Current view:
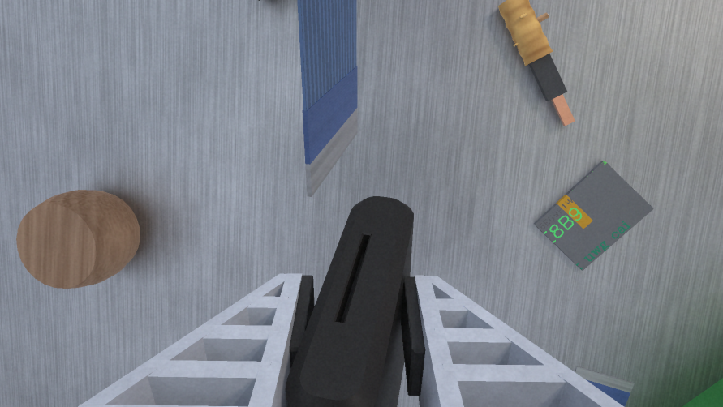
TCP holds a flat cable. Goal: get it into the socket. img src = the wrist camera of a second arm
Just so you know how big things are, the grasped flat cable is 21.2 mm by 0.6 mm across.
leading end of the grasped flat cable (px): (335, 160)
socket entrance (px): (354, 273)
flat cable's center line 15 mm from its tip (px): (333, 41)
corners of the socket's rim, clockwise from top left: (363, 233), (370, 234), (343, 321), (335, 320)
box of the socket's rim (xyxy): [335, 233, 370, 321]
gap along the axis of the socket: 0.0284 m
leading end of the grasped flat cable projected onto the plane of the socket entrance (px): (343, 305)
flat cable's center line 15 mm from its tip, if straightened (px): (329, 46)
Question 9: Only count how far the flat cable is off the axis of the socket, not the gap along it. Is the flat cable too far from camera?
No
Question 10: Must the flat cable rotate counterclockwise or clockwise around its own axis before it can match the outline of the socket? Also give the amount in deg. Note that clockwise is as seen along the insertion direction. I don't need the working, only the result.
counterclockwise, 1.3 degrees
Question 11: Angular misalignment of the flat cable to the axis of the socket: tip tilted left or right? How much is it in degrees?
left, 1.5 degrees
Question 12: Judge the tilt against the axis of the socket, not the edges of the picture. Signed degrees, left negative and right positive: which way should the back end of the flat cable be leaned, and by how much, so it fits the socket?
-1.5°
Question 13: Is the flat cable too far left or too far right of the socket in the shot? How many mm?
Left, 2.1 mm
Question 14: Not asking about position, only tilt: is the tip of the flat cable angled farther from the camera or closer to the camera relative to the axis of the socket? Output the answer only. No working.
closer
